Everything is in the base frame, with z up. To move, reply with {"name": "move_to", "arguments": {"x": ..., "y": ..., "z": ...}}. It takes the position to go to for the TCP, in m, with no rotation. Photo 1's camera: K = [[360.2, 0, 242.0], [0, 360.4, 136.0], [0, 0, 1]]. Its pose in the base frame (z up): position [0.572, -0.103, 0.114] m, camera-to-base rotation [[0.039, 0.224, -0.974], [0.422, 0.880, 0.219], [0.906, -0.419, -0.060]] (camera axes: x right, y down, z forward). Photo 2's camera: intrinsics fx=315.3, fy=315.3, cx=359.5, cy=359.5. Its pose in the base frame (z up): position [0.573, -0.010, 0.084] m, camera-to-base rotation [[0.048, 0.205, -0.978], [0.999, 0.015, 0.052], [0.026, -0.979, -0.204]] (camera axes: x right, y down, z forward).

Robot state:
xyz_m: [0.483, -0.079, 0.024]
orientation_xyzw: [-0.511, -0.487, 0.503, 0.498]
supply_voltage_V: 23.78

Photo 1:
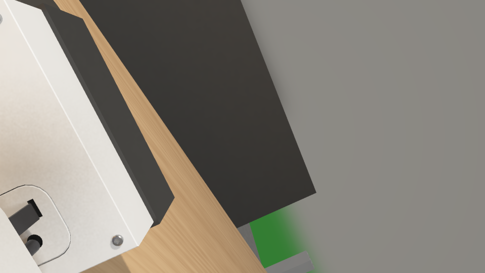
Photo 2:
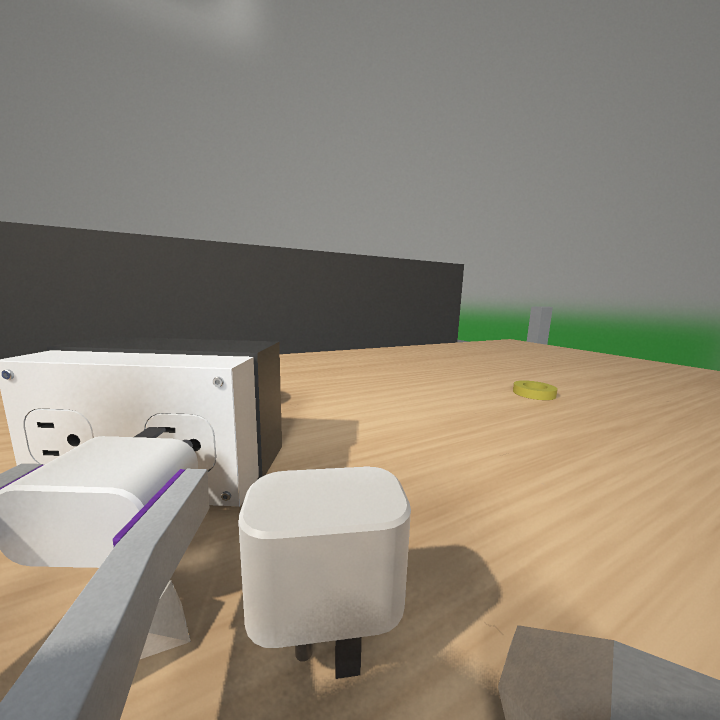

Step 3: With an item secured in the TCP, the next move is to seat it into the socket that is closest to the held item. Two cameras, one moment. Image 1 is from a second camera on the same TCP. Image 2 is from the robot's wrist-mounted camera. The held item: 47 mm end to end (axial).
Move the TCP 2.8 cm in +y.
{"name": "move_to", "arguments": {"x": 0.483, "y": -0.051, "z": 0.024}}
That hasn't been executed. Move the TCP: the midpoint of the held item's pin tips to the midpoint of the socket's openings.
{"name": "move_to", "arguments": {"x": 0.478, "y": -0.079, "z": 0.021}}
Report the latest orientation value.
[-0.511, -0.487, 0.503, 0.498]
